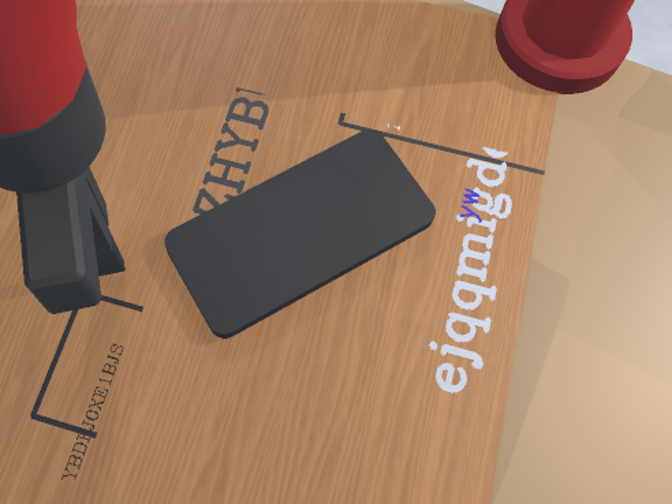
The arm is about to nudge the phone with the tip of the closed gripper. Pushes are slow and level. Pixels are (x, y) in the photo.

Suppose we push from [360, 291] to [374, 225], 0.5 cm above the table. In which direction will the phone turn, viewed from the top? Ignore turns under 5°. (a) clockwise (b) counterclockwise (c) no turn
b
